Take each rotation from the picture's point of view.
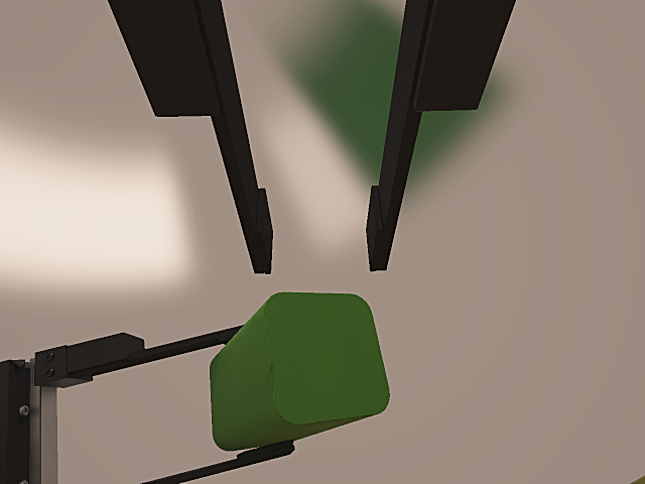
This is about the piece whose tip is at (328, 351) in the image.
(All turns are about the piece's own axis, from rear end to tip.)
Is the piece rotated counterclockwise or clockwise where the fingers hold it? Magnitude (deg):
clockwise, 6°

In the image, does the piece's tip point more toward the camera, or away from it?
toward
